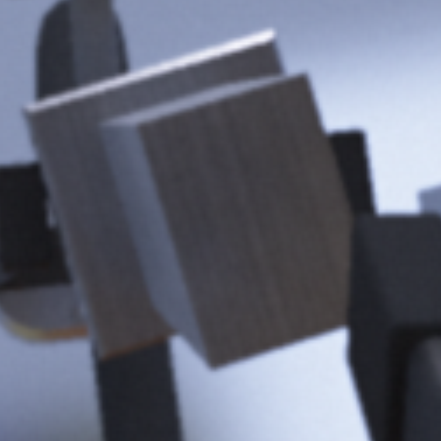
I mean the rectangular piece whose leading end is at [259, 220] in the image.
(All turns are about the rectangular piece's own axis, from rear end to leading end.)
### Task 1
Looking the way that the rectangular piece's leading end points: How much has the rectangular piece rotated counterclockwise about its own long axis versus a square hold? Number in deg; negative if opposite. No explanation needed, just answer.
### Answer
-11
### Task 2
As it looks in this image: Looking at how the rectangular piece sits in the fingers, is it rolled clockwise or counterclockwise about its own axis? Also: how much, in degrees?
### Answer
Counterclockwise, 11°
